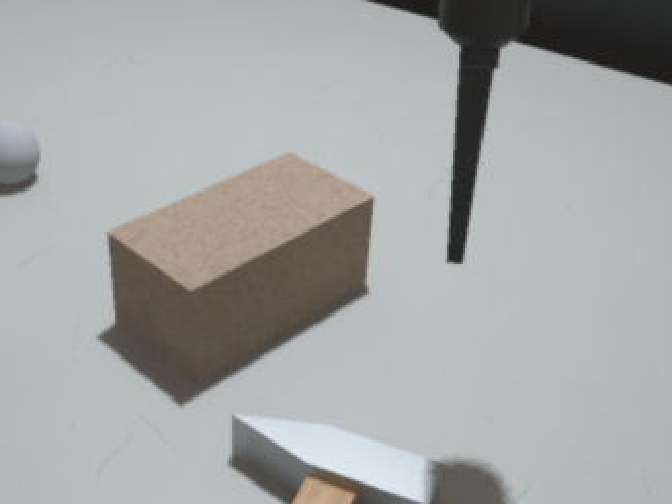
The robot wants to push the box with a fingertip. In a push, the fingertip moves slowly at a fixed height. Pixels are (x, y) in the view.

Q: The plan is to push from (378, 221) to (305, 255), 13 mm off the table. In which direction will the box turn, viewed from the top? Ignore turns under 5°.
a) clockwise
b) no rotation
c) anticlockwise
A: b
